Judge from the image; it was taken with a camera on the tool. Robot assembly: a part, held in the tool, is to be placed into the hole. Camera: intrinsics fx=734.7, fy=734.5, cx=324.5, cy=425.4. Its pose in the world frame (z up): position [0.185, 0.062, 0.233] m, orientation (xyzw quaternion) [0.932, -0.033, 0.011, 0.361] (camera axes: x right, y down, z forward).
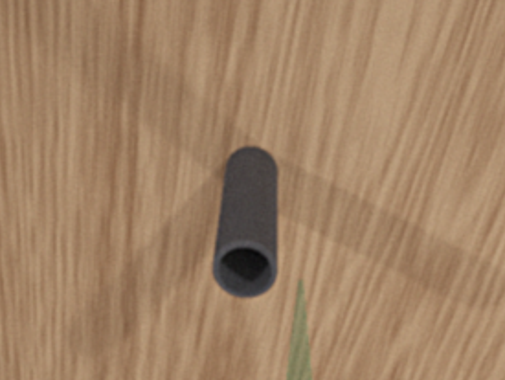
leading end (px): x=300, y=281
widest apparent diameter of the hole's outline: 55 px
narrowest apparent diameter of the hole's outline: 47 px
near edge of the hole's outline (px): x=244, y=246
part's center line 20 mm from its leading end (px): x=299, y=330
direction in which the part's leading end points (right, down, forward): [-0.01, -0.72, 0.69]
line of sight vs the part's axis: 35°
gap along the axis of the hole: 3.9 mm
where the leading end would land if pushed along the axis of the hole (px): x=300, y=273
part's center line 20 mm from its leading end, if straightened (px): x=302, y=325
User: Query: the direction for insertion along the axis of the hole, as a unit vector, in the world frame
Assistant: [0.00, 0.00, -1.00]
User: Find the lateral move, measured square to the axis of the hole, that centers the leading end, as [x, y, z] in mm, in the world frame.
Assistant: [-14.5, 2.0, 0.0]
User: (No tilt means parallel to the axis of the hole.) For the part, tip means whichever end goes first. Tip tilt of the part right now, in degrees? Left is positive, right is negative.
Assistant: -2°
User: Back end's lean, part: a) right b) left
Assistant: b
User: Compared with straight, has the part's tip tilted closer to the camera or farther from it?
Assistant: Closer to the camera.
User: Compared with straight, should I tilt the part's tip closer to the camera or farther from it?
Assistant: Farther from the camera.
